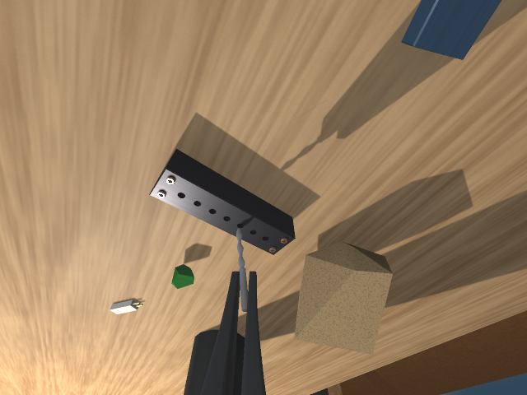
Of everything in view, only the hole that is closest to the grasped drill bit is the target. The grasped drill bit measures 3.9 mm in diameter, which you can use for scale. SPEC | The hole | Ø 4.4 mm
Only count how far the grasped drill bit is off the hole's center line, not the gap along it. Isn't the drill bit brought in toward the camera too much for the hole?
No

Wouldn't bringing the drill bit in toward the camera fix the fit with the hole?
Yes

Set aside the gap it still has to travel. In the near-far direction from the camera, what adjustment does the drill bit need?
Move it nearer the camera.

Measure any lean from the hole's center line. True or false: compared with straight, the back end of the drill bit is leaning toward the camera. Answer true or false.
false

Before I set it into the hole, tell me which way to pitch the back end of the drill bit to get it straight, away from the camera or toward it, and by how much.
Toward the camera by 2°

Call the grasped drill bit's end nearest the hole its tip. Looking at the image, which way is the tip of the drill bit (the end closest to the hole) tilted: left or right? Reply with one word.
left

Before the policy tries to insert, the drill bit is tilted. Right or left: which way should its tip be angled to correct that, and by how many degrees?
Right, 8 degrees
